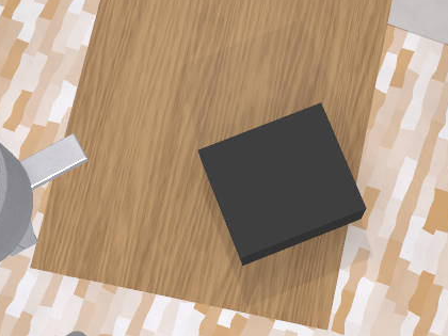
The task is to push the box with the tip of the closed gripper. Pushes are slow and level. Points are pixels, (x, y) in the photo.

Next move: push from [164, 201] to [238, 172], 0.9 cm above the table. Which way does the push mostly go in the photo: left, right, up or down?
right

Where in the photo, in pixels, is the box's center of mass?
[281, 185]

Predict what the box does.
It slides, and turns clockwise by about 15° (seen from above).
